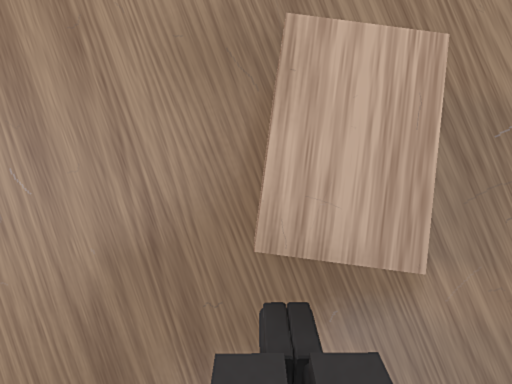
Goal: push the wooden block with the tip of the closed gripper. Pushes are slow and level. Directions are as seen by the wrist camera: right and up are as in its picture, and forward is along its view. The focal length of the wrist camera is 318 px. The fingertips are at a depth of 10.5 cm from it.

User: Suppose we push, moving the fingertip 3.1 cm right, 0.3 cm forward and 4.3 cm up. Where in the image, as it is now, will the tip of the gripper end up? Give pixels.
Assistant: (374, 193)

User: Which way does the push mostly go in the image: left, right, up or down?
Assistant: up

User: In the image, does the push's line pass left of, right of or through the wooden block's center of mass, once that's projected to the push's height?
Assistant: Right of it

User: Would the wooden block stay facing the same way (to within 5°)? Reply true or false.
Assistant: false
